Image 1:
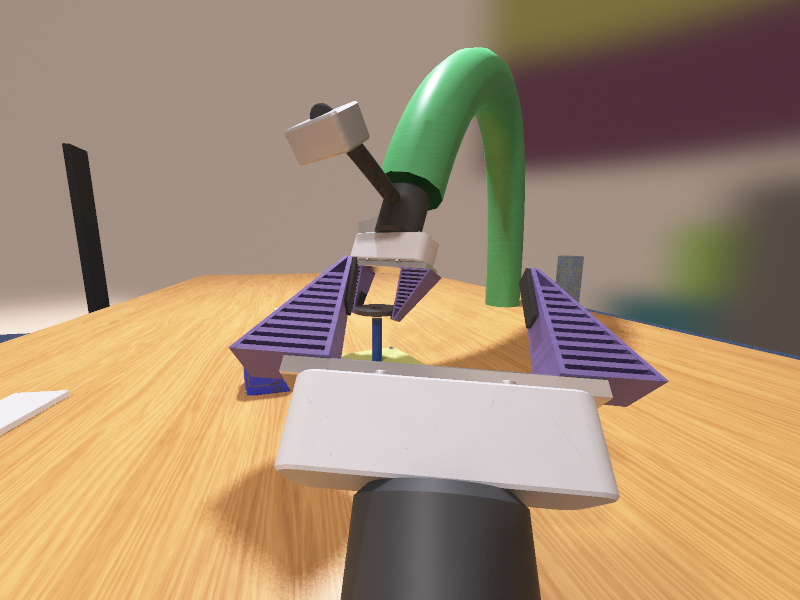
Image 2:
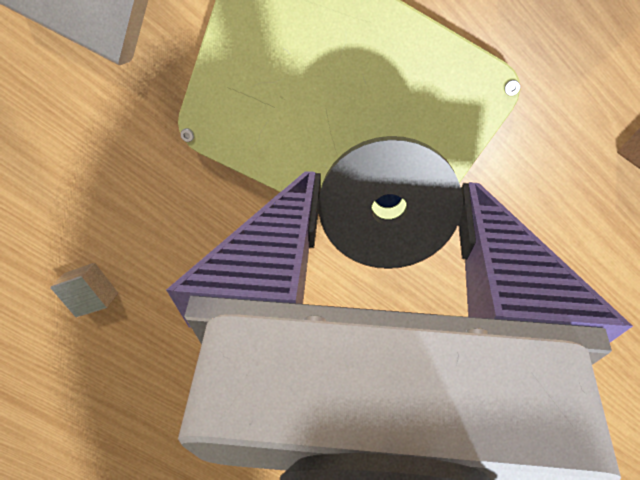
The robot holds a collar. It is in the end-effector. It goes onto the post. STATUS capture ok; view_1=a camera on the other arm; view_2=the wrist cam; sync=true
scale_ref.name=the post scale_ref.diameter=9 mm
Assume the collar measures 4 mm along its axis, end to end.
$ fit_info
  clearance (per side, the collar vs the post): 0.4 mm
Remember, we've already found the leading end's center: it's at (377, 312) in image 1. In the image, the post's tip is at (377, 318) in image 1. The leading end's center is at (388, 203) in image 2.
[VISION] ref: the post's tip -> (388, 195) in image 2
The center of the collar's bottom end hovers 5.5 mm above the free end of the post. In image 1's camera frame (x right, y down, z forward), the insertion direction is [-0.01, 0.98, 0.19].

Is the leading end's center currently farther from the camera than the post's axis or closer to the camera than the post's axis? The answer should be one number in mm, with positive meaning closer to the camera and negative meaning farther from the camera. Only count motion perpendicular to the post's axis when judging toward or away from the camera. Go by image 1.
0
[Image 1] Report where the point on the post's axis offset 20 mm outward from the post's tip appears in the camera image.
(376, 296)
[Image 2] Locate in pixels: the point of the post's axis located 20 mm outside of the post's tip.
(391, 227)
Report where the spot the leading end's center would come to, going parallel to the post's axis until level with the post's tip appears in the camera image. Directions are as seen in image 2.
(387, 195)
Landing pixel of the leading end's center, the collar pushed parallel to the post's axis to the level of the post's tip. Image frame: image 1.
(377, 318)
